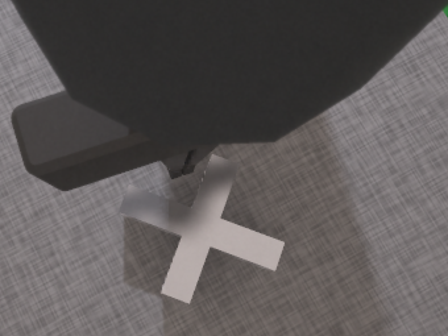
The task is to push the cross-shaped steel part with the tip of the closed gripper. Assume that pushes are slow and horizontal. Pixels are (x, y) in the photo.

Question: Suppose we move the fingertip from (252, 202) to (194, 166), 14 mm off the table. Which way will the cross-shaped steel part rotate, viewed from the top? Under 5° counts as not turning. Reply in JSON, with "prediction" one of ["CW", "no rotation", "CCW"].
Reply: {"prediction": "CCW"}
